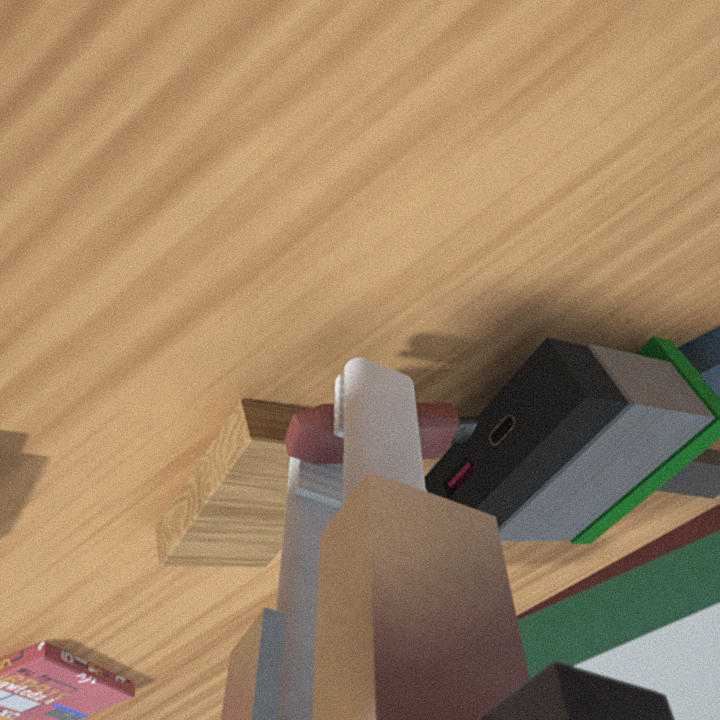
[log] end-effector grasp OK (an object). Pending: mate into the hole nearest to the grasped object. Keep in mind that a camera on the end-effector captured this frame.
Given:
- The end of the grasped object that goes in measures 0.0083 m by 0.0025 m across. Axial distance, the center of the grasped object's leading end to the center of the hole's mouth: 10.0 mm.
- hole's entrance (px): x=502, y=430
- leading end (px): x=470, y=429
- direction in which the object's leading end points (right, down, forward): [0.92, 0.01, 0.40]
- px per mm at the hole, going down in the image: 4.1
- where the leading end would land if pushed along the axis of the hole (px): x=500, y=433
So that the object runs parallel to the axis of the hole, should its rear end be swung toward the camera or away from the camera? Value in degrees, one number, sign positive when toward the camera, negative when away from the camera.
8
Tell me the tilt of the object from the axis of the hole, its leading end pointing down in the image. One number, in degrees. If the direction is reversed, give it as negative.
-7
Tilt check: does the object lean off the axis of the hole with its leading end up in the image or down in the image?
up
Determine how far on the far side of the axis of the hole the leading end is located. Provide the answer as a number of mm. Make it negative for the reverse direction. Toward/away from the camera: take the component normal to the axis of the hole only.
0.3
